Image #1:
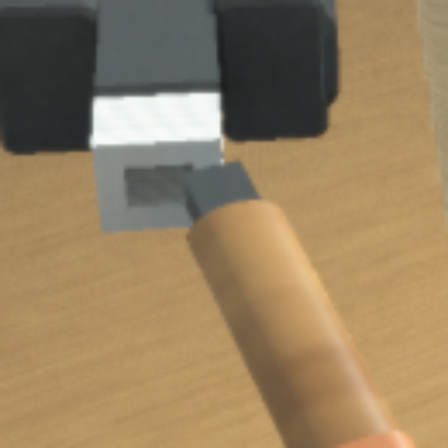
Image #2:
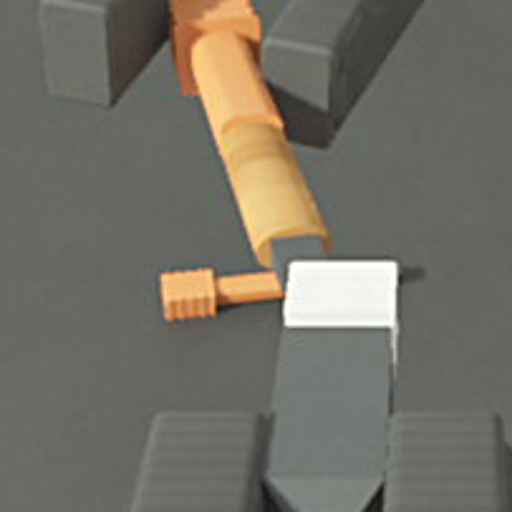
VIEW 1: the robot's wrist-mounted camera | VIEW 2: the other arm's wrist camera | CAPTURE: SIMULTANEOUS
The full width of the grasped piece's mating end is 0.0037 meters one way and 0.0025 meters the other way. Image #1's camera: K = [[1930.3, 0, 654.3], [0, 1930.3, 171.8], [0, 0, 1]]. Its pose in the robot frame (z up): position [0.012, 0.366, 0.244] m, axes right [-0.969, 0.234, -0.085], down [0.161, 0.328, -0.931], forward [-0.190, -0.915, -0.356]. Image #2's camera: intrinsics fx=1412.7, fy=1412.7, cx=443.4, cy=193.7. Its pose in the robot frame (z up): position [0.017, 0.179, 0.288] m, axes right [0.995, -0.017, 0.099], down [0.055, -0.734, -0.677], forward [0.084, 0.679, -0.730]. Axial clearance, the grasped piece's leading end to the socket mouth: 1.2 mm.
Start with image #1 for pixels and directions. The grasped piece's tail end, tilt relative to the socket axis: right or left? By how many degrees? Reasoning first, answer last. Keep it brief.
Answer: Tip at (211, 180)
20 mm back along its center line: (320, 395)
If it were straight, that would be at (219, 379)
The difference has a component of 102.6 px right
At about 18.53 px/mm, that's 102.6 / 18.53 = 5.5 mm
Its tail end leans asin(5.5 / 20) = 16° that way, so its tip points left
=> 16° right
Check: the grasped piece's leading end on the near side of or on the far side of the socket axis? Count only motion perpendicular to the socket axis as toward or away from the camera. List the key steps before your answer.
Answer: Image #1: tip at (211, 180), socket at (160, 185)
Image #2: tip at (304, 278), socket at (345, 296)
Let g be the gap along the axis, d the offset away from image #1's camera, and s the offset to the right in image #1
s ≈ 3.1 mm
In image #1 it looks -0.3 mm out along the axis: 0.54 g + 0.84 d - 0.02 s = -0.3
In image #2 it looks 1.2 mm out along the axis: 0.62 g - 0.77 d - 0.13 s = 1.2
Solving: g = 1.2 mm, d = -1.1 mm
=> near side
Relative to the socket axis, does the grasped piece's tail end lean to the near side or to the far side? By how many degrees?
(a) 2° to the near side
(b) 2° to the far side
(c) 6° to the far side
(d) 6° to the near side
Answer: c
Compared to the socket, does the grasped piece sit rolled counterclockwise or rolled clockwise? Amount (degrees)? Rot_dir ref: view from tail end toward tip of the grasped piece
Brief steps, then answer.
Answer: Across its tip, its midline runs from (182, 187) to (240, 174)
Matched to the socket, that would run from (182, 187) to (240, 174)
So it's rolled about 0°
=> 0°
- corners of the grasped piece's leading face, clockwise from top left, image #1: (180, 172), (239, 158), (241, 188), (183, 202)
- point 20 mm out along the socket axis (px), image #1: (160, 383)
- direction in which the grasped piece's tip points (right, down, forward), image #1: [-0.46, -0.60, 0.66]
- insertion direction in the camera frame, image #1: [-0.21, -0.53, 0.82]
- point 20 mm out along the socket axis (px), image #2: (358, 156)
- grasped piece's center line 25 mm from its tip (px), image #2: (254, 146)
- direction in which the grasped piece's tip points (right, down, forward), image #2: [0.27, 0.44, -0.86]
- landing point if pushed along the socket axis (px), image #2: (303, 287)
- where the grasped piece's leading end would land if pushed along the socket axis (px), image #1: (211, 170)
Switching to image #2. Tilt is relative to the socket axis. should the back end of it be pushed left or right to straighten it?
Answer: right
